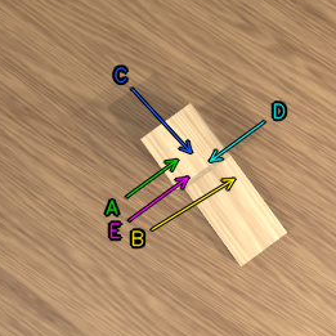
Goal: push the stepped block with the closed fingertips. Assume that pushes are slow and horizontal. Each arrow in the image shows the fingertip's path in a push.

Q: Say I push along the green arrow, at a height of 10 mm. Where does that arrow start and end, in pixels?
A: From (126, 196) to (176, 160)

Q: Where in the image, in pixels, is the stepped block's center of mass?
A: (202, 166)

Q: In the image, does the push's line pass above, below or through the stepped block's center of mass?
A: Above it

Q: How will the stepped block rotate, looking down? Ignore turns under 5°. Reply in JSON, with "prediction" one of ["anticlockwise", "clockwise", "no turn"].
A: {"prediction": "clockwise"}
